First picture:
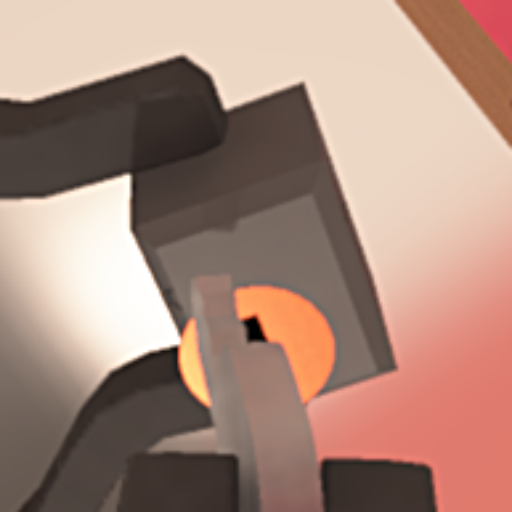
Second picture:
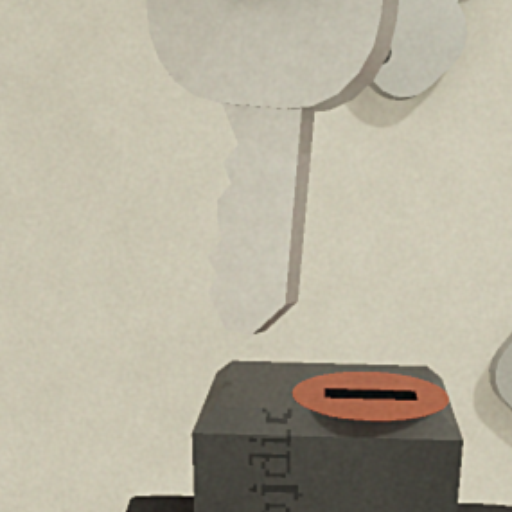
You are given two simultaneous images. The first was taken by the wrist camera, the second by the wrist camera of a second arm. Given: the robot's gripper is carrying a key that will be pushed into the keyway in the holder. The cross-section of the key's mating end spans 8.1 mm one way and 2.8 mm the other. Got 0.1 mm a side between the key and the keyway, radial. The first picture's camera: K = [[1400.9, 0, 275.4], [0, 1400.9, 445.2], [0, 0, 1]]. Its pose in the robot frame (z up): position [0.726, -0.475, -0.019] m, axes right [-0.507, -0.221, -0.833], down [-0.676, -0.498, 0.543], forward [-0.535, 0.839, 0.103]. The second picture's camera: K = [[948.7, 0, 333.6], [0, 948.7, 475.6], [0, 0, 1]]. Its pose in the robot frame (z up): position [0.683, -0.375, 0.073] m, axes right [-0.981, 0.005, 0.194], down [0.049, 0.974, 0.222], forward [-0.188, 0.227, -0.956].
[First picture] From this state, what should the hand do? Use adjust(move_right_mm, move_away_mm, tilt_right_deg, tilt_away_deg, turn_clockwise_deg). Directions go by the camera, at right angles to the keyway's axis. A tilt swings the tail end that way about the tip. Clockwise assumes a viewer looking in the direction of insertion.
adjust(3.7, 10.4, -6, -3, -21)
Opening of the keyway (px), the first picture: x=257, y=354
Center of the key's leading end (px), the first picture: x=208, y=289
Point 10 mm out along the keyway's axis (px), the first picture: x=264, y=416
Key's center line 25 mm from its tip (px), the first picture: x=257, y=476
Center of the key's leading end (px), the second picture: x=245, y=331
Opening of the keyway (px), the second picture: x=370, y=394
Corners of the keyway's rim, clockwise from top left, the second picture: x=324, y=388, x=415, y=390, x=418, y=401, x=324, y=398
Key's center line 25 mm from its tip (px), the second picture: x=268, y=14
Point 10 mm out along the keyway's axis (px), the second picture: x=375, y=283
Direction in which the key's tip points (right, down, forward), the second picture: [-0.10, 0.95, 0.31]
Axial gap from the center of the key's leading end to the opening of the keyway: 6 mm
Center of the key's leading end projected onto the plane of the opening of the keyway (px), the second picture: x=246, y=394
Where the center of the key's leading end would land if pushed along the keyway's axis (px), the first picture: x=205, y=257

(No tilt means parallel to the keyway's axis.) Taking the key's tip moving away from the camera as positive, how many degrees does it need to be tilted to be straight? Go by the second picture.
5°
